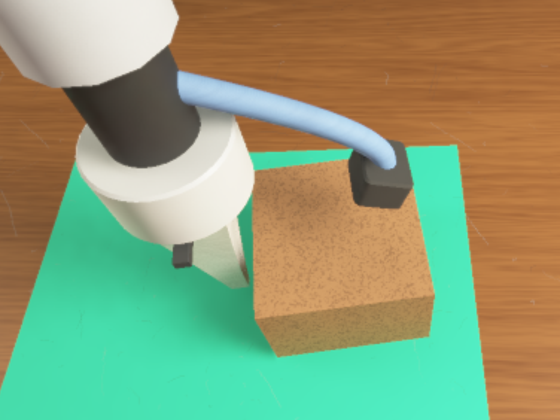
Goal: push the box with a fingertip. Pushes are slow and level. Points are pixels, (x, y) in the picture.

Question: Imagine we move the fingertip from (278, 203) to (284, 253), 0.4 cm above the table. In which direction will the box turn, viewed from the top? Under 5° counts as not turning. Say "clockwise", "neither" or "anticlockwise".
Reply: anticlockwise
